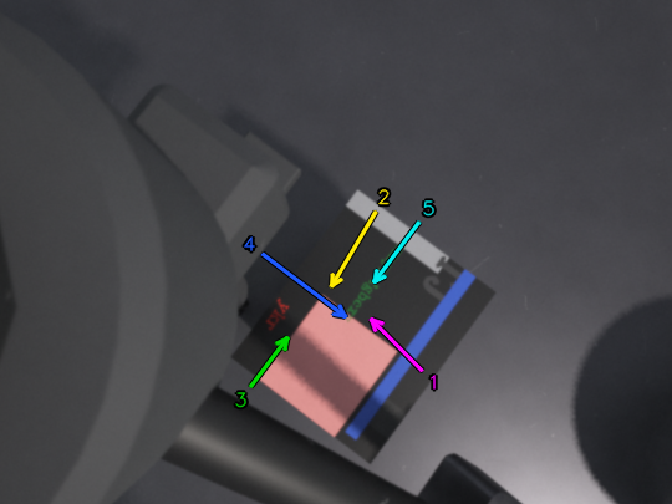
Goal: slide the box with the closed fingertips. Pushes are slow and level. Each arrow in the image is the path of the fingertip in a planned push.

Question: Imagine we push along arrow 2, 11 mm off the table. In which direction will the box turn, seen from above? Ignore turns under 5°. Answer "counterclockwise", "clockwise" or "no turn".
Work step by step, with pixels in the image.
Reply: The push goes from [375, 212] to [331, 285].
In the image, it goes mostly down.
The center of mass is at [354, 321]. Projected to the push's height, it's at [349, 319].
The push's line passes left of the center of mass.
Pushing down, left of the center of mass, turns it counterclockwise.
Answer: counterclockwise
